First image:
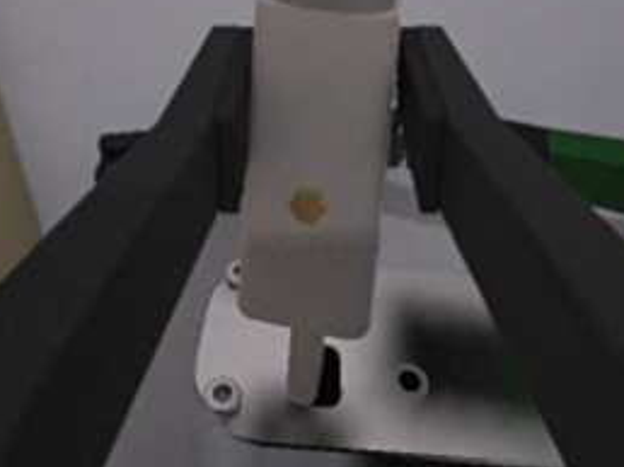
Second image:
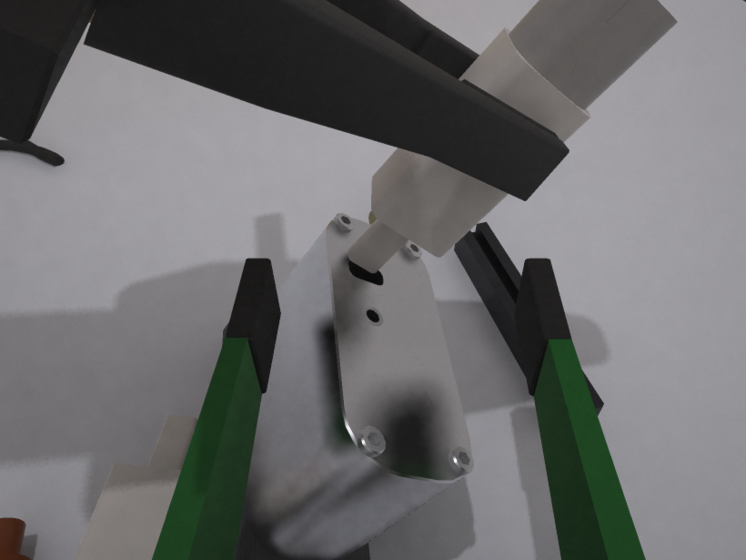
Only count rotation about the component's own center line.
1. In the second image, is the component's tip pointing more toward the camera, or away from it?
Away
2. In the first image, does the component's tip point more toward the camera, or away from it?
Away
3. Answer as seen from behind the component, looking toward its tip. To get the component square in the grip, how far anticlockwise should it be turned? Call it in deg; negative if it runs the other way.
10
